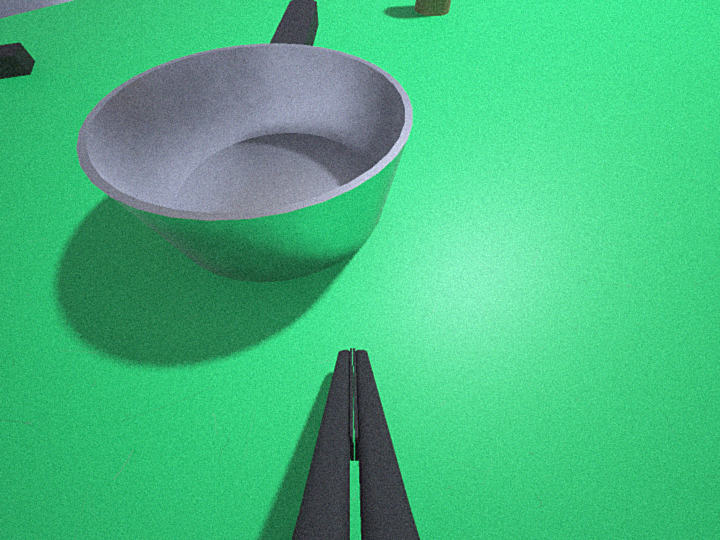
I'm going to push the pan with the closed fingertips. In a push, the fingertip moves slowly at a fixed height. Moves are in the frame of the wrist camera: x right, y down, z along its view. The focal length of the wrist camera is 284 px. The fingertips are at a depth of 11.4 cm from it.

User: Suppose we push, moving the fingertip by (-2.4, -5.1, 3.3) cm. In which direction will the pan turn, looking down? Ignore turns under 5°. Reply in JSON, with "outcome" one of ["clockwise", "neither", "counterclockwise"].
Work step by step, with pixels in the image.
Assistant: The push goes from (352, 356) to (308, 238).
In the image, it goes mostly up.
The center of mass is at (276, 160). Projected to the push's height, it's at (280, 177).
The push's line passes through the center of mass.
Pushing up, through the center of mass, slides it with almost no turn.
Answer: {"outcome": "neither"}
